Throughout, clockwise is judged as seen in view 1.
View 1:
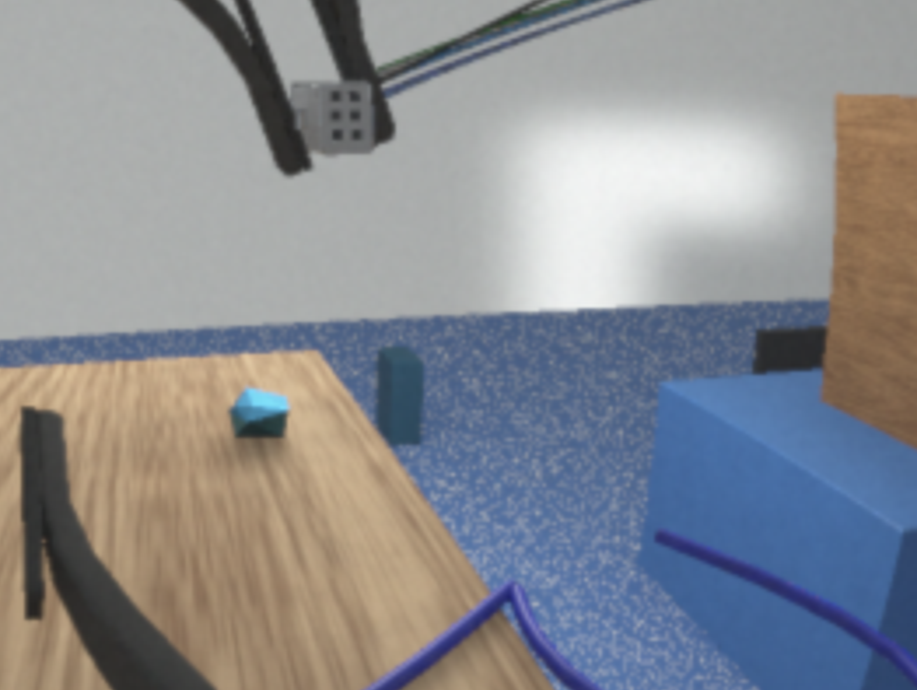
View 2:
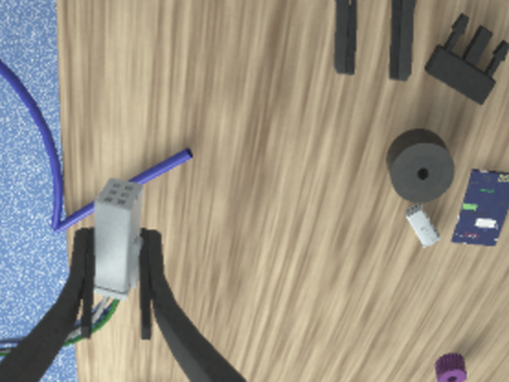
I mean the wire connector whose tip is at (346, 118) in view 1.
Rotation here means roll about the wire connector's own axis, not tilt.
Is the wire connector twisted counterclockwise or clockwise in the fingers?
clockwise
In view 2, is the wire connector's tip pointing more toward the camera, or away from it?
toward
